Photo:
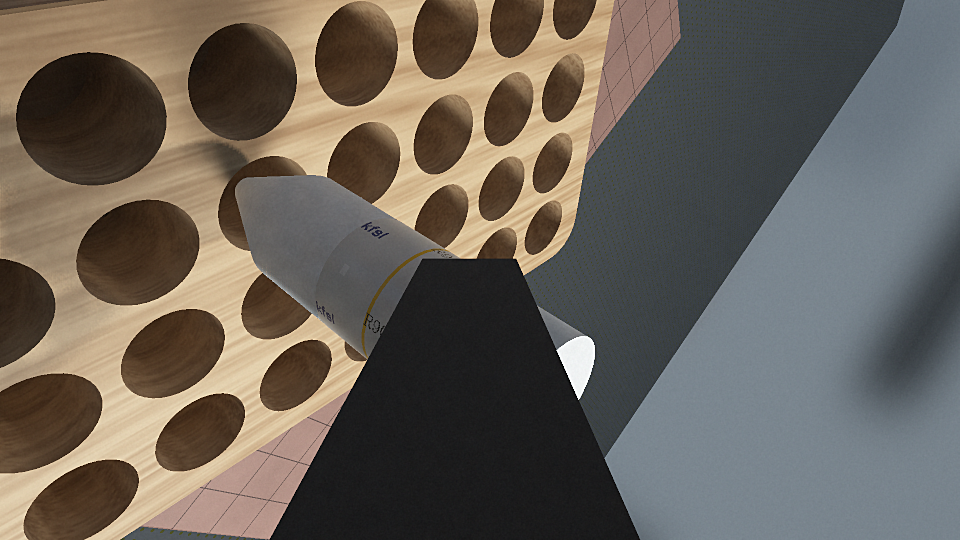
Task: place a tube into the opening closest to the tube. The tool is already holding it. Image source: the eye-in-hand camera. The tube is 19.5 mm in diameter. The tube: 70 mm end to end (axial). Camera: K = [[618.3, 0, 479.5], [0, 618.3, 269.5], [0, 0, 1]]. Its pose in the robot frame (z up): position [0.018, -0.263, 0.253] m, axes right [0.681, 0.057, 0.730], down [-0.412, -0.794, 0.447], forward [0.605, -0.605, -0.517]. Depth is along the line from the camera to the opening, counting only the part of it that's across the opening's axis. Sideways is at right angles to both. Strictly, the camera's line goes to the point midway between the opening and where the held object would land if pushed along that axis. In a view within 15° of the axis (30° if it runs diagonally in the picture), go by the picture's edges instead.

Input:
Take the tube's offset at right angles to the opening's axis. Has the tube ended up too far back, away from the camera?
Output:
No

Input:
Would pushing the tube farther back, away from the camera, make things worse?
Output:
No

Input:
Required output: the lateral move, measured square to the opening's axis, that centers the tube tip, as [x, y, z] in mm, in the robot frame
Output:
[4.1, -5.6, 0.0]

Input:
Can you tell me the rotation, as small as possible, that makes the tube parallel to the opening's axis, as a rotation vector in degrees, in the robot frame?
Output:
[0, 0, 0]

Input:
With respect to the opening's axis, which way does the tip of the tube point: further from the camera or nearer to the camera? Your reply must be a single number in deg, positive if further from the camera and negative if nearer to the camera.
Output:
0

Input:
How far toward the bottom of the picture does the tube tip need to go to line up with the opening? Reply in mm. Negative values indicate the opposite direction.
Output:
0.1

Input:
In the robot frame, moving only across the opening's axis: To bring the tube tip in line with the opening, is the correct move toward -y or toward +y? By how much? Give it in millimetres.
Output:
5.6 mm -y

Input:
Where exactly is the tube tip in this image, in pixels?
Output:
(247, 189)

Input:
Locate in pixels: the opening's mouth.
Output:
(267, 205)

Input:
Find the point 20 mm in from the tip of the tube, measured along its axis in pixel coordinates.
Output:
(311, 235)

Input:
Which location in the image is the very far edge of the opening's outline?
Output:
(299, 227)

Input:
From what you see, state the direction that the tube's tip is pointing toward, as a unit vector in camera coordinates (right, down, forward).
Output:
[-0.73, -0.45, 0.52]

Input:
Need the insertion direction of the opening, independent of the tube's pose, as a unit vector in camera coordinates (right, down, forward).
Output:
[-0.73, -0.45, 0.52]

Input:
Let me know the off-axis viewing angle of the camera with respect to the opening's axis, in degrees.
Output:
40

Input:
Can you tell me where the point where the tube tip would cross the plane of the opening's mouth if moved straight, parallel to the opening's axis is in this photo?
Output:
(243, 186)

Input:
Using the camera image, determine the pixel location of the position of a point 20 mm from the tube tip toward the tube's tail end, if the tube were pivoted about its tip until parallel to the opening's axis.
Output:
(311, 235)
